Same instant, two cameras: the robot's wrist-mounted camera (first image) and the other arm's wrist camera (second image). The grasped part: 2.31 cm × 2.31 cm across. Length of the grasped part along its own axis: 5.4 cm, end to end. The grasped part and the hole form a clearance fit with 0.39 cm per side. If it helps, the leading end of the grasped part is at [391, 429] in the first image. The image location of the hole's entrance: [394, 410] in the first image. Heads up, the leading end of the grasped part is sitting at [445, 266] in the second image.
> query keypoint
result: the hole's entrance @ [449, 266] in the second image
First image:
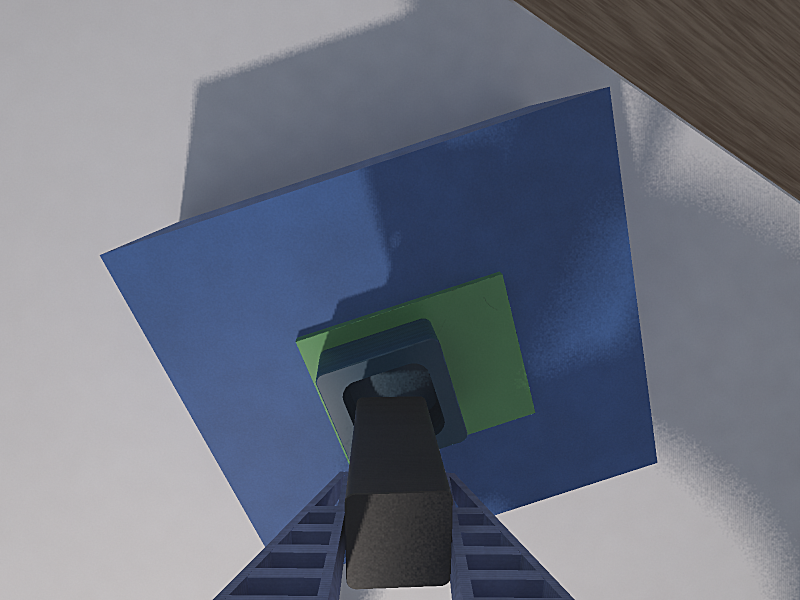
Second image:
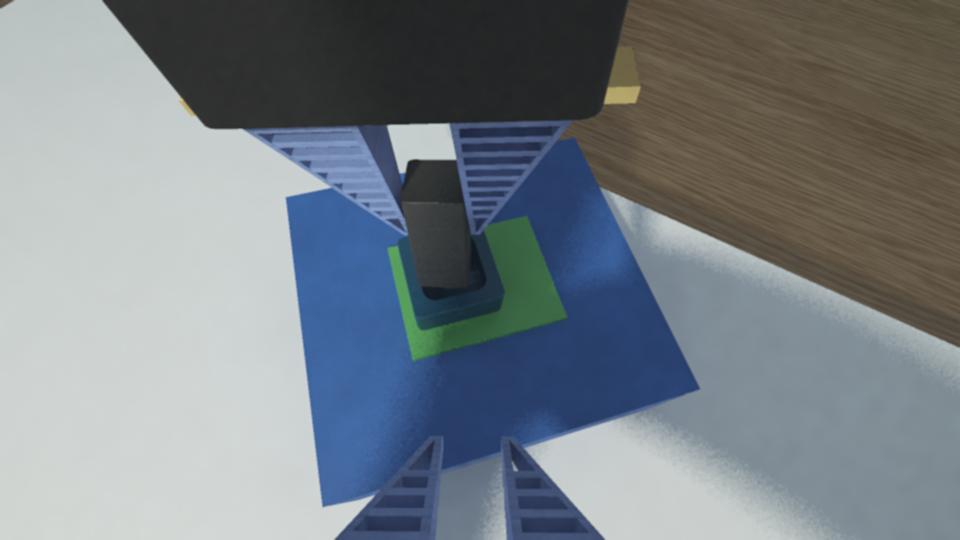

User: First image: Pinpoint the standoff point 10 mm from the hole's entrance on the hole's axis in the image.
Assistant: [397, 427]
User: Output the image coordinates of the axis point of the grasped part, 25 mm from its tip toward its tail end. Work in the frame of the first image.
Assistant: [394, 469]
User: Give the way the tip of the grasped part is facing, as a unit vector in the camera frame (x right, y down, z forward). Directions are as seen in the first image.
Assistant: [-0.05, -0.16, 0.99]
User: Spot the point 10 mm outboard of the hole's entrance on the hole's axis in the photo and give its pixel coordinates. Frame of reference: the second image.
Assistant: [449, 256]
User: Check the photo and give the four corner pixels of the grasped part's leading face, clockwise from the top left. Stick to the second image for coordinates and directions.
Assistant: [423, 246], [471, 247], [469, 287], [417, 286]
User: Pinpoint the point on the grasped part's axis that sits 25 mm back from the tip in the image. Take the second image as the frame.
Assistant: [441, 231]
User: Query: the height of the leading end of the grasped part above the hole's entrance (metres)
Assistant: 0.0064 m
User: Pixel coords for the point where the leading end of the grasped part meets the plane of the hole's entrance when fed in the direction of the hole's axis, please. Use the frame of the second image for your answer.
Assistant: [445, 272]
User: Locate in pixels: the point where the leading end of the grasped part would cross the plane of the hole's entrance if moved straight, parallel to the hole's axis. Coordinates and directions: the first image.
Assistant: [390, 418]
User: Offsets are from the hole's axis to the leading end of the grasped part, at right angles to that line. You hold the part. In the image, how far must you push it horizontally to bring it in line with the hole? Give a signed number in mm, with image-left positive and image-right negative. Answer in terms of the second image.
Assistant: -2.0 mm
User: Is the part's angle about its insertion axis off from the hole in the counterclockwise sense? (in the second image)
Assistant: No.
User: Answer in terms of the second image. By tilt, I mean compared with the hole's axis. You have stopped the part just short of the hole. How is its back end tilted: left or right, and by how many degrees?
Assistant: Left, 2°
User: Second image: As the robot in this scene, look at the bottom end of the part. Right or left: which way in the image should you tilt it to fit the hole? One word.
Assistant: left
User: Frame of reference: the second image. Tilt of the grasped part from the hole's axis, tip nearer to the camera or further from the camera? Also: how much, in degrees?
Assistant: Nearer, 10°
